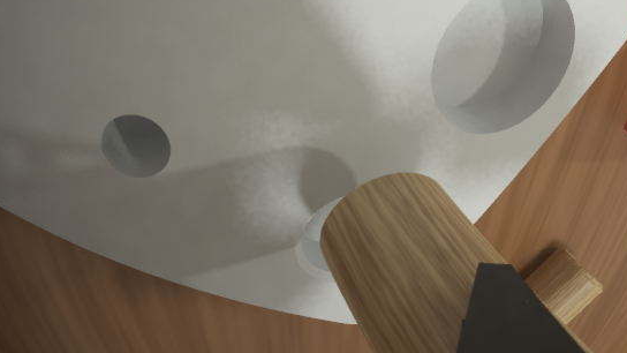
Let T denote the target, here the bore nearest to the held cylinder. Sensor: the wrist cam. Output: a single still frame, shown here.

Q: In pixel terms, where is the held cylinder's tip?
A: (382, 221)

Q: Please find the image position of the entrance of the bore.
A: (358, 240)

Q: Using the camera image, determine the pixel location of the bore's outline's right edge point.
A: (408, 216)

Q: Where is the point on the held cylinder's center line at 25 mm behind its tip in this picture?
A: (444, 313)

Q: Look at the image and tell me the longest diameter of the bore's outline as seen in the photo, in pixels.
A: 111 px

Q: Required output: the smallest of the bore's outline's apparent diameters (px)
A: 74 px

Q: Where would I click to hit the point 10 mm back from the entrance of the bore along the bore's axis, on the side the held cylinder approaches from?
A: (373, 269)

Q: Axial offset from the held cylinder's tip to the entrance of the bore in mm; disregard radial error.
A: 13 mm

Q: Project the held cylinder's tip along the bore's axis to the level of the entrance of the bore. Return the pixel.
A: (360, 181)

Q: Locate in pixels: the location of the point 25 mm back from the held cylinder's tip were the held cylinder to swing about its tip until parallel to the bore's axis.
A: (439, 315)

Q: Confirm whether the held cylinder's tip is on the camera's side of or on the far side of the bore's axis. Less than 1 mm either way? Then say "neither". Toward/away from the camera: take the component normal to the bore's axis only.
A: camera's side

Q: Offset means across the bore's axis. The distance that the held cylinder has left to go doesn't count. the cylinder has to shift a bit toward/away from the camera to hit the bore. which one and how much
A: away, 18 mm

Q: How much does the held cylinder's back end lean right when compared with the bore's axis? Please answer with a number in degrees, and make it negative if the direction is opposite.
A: 2

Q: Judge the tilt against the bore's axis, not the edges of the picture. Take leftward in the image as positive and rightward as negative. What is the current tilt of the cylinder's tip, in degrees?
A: 2°
